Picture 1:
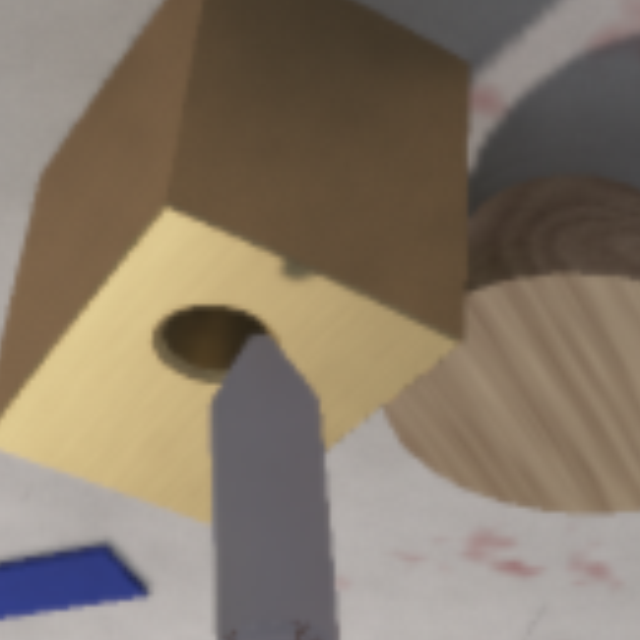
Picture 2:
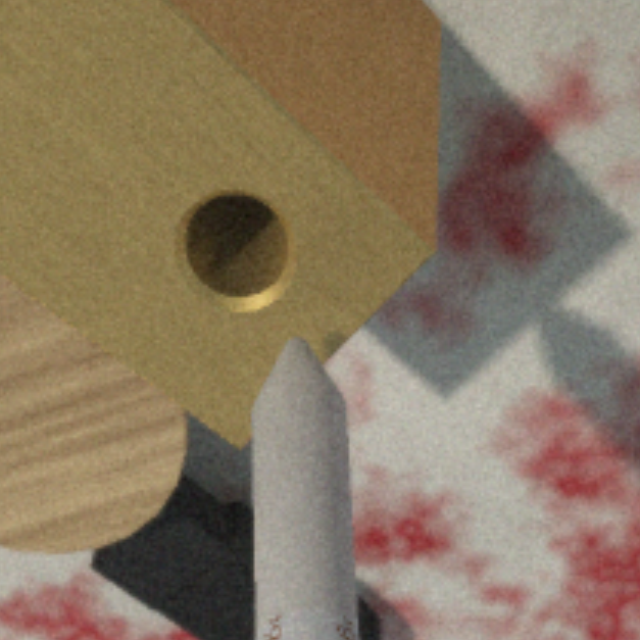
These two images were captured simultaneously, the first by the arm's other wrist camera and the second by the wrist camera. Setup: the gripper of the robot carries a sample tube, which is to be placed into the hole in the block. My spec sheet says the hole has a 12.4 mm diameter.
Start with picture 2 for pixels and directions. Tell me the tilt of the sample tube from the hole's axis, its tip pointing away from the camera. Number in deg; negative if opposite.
-8
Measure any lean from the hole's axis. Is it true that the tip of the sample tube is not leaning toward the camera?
No
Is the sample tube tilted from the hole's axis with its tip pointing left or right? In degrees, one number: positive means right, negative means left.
-6
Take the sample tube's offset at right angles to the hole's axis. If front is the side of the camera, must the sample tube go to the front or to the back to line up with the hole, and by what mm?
To the front, 6.1 mm.
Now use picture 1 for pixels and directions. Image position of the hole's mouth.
[215, 345]
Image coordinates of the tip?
[261, 343]
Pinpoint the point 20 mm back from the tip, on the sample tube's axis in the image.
[269, 480]
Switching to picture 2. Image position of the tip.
[296, 346]
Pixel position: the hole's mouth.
[235, 253]
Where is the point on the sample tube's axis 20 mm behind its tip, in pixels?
[301, 482]
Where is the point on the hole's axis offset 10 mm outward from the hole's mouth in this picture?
[228, 308]
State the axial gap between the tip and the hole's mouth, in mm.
6.5
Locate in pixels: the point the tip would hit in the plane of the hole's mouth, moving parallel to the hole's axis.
[300, 312]
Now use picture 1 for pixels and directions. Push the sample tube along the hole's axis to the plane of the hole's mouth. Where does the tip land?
[266, 299]
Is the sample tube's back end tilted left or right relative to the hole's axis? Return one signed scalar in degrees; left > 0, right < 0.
-7
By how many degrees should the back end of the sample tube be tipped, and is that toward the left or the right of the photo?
7°, toward the left.
